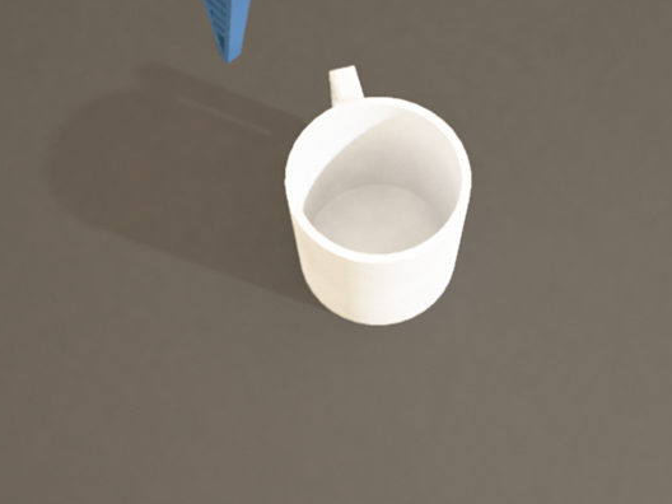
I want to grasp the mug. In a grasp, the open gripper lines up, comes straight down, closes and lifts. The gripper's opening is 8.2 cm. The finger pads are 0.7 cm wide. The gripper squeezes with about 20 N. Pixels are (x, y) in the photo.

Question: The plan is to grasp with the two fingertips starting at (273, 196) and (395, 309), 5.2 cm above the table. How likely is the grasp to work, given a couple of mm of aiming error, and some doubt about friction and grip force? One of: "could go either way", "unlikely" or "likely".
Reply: unlikely
